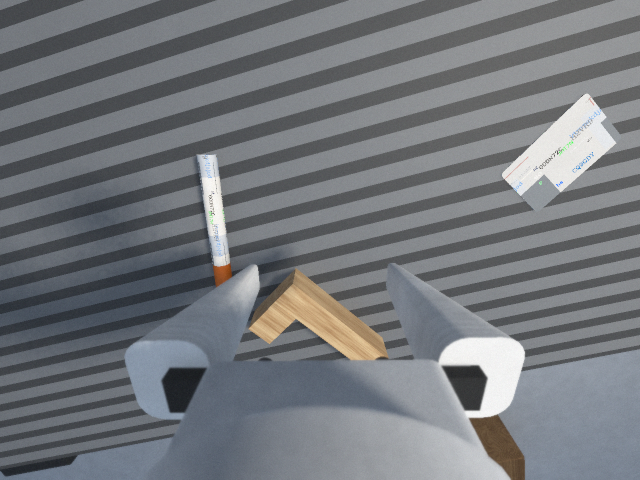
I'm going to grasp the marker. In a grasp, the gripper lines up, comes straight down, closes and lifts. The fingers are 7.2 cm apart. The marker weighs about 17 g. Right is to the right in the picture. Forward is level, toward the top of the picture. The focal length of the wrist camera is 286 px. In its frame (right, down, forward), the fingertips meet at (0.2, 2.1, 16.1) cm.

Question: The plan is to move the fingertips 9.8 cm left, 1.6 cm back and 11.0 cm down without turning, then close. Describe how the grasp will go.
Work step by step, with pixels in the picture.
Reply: Open fingertips: (180, 238) and (256, 237)
Their height above the table: 0.5 cm
Way in: clear.
The fingers overlap it by 1.1 cm from their tips.
Width at the pads: 1.5 cm
Once gripped, the pads press on it head-on.
Weight: about 17 g
Center of mass: (217, 233), 0.5 cm horizontally from the middle of where it's gripped
The pads can hold that.
Answer: It's held firmly, and lifts cleanly.
